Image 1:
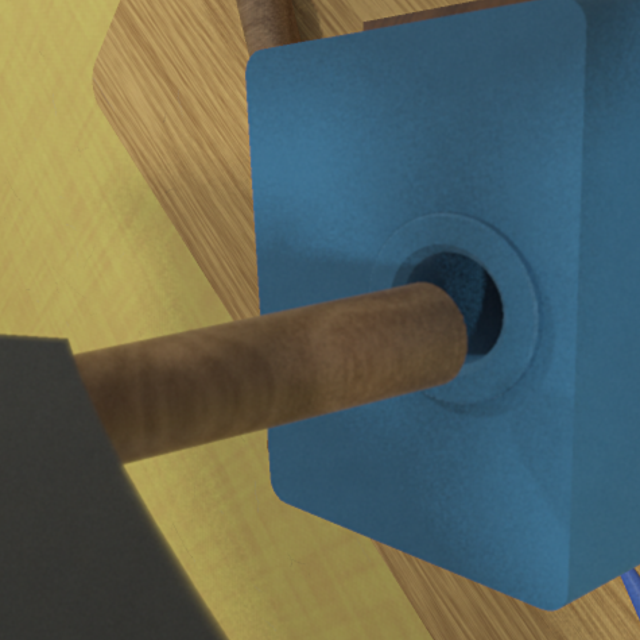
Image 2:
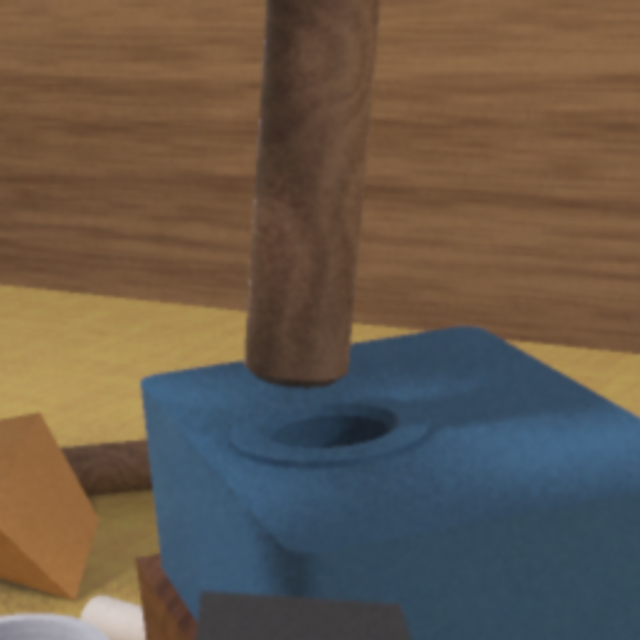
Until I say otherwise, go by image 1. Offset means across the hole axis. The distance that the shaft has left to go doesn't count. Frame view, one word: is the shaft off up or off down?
down

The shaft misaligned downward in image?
Yes

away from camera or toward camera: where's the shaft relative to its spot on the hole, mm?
toward camera, 4.1 mm

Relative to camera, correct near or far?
Far

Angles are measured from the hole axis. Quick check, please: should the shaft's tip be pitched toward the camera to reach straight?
No

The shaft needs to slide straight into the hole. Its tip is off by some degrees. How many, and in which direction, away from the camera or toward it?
8 degrees, toward the camera.

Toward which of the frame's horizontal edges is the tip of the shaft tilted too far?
Toward the bottom edge

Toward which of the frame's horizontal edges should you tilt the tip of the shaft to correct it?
Toward the top edge

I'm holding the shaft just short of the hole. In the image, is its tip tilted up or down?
Down
